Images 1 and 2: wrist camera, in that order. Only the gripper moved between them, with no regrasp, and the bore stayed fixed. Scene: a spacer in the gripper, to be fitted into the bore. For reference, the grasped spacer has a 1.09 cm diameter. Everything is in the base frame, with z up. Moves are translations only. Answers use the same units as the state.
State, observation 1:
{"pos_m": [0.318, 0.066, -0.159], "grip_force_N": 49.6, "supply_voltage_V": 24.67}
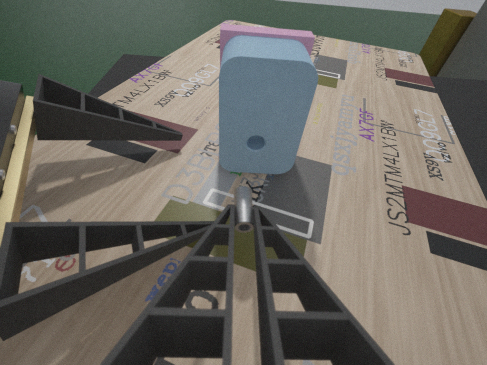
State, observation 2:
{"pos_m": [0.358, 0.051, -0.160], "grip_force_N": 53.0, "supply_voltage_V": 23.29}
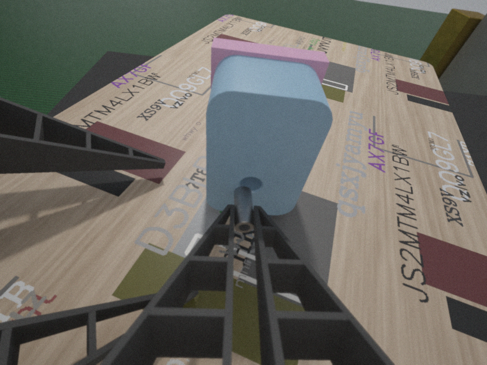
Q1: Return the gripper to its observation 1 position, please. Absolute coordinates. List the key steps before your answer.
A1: Now at [0.358, 0.051, -0.160]
Move by [-0.040, 0.015, 0.001]
x: 0.358 - 0.040 = 0.318
y: 0.051 + 0.015 = 0.066
z: -0.160 + 0.001 = -0.159
Answer: [0.318, 0.066, -0.159]
